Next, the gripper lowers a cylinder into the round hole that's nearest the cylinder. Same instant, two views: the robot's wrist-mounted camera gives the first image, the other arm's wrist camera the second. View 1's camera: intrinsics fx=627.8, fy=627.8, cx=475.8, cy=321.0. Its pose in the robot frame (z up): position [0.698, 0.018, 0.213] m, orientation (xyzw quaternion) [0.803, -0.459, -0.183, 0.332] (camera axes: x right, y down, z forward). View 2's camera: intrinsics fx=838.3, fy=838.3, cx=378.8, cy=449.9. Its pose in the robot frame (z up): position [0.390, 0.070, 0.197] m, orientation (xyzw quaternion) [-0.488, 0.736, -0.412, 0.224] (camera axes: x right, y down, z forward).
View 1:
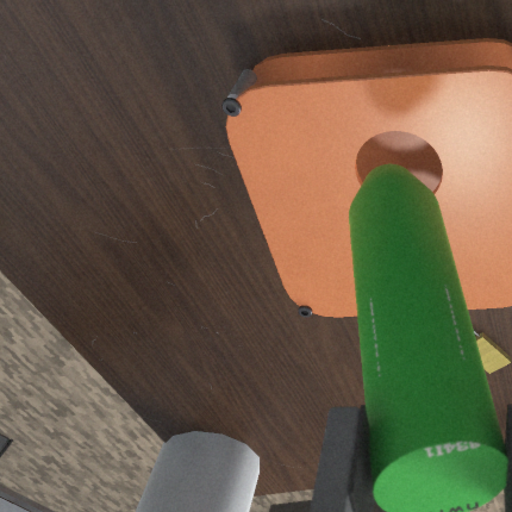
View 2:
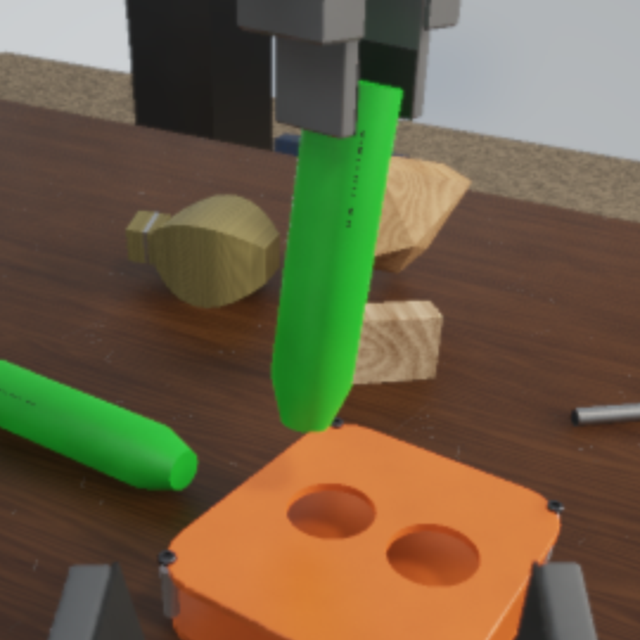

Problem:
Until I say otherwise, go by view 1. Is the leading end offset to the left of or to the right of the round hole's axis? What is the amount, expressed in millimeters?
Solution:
left, 2.1 mm

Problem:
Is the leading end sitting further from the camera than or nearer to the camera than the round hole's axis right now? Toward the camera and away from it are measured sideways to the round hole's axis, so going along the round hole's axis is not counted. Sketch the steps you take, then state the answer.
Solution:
View 1: leading end at (389, 187), round hole at (399, 171)
View 2: leading end at (305, 422), round hole at (331, 510)
Let g be the gap along the axis, d the offset away from view 1's camera, and s the offset to the right in view 1
s ≈ -2.1 mm
In view 1 it looks 5.0 mm out along the axis: 0.52 g + 0.85 d + 0.01 s = 5.0
In view 2 it looks 27.3 mm out along the axis: 0.78 g - 0.46 d + 0.42 s = 27.3
Solving: g = 29.1 mm, d = -11.9 mm
=> nearer

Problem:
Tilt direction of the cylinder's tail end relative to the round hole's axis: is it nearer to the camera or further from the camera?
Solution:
nearer

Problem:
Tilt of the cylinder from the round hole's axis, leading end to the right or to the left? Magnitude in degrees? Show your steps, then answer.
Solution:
Leading end at (389, 187)
50 mm back along its center line: (410, 300)
If it were straight, that would be at (371, 303)
The difference has a component of 37.9 px to the right
At about 4.25 px/mm, that's 37.9 / 4.25 = 8.9 mm
Its tail end leans asin(8.9 / 50) = 10° that way, so its leading end points to the left
=> left, 10°
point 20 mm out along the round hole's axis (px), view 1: (394, 204)
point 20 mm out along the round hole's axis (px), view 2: (333, 460)
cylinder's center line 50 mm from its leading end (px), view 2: (328, 267)
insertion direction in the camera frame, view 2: [-0.07, 0.83, 0.56]
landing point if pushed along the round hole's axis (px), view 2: (303, 495)
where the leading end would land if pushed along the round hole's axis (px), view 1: (397, 138)

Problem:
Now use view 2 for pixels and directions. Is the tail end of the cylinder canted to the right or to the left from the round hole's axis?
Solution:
right

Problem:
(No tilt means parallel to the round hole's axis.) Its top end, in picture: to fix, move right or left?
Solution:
left

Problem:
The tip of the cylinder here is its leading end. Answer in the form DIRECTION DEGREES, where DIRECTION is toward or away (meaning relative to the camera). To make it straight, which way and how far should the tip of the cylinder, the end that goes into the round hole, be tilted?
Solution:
away 9
